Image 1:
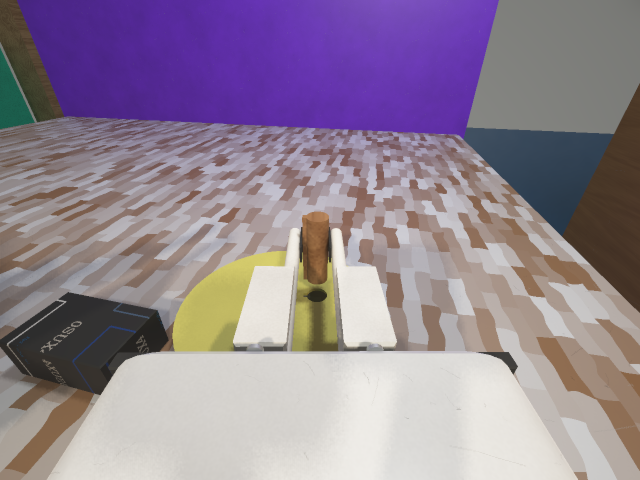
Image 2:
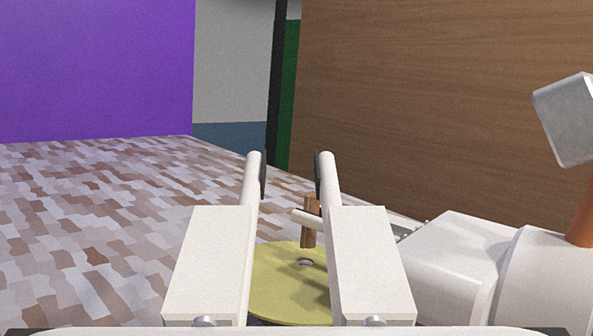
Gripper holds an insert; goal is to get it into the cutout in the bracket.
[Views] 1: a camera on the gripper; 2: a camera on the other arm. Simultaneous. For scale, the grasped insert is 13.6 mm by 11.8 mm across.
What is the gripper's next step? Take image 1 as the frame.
It's lined up and straight, so slide it straight in.
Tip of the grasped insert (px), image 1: (317, 277)
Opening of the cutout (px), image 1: (316, 295)
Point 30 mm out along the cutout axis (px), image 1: (317, 253)
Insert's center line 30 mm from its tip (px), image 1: (317, 233)
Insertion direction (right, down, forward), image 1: [-0.01, 0.85, 0.52]
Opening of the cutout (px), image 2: (305, 261)
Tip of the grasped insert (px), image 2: (307, 245)
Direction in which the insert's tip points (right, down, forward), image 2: [-0.09, 0.97, 0.24]
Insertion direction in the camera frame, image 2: [-0.09, 0.97, 0.24]
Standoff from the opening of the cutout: 13.2 mm
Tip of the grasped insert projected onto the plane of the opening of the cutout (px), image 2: (306, 261)
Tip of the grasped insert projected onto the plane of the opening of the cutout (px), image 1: (316, 295)

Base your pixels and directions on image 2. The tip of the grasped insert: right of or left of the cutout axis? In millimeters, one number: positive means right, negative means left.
+0.2
